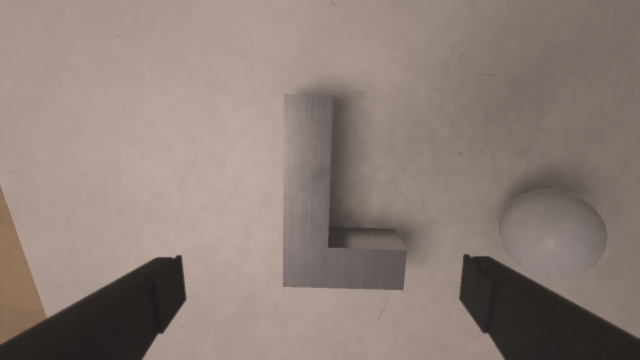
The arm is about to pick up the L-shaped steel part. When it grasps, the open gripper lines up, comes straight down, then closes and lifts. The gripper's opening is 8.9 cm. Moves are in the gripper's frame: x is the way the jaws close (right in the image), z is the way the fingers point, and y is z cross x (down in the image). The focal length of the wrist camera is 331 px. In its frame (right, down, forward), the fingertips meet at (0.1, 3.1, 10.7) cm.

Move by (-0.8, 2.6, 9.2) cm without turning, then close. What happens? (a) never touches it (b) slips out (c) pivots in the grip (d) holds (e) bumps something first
e

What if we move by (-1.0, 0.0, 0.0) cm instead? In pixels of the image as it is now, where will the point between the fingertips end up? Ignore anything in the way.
(292, 277)

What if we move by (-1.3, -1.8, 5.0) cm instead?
(292, 185)

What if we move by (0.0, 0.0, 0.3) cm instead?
(322, 273)

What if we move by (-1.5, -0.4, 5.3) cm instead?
(290, 211)

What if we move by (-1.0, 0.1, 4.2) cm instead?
(298, 231)

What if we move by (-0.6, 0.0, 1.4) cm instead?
(304, 257)

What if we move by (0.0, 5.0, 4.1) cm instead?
(322, 328)

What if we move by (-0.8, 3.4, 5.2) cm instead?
(306, 286)
